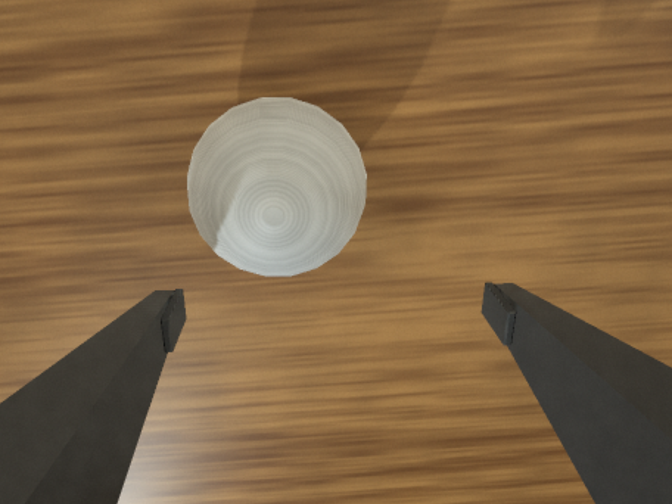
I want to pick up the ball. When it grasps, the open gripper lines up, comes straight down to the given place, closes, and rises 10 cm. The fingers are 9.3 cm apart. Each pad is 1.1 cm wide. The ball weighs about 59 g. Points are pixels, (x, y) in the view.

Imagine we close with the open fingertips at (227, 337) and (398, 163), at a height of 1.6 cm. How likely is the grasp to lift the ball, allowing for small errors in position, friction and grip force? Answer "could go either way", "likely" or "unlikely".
unlikely
